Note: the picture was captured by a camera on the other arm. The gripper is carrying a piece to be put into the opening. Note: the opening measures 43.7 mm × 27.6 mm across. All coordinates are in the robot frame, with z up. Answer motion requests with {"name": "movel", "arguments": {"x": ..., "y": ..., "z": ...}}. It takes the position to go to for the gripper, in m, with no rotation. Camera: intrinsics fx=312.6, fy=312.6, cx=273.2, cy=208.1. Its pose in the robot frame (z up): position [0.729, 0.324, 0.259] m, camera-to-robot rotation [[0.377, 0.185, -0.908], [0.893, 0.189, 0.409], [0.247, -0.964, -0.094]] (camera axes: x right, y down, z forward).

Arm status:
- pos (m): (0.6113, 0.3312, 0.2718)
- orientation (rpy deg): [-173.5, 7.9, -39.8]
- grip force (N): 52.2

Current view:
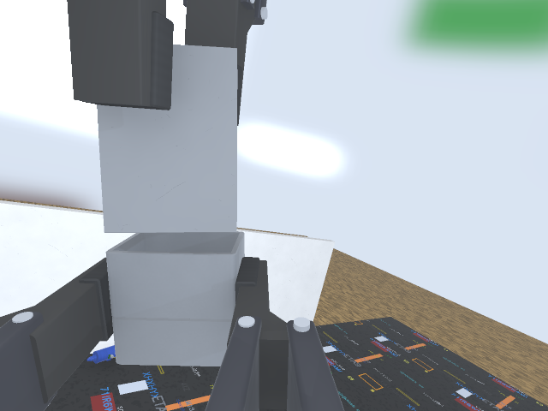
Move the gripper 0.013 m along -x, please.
{"name": "movel", "arguments": {"x": 0.5983, "y": 0.3312, "z": 0.2718}}
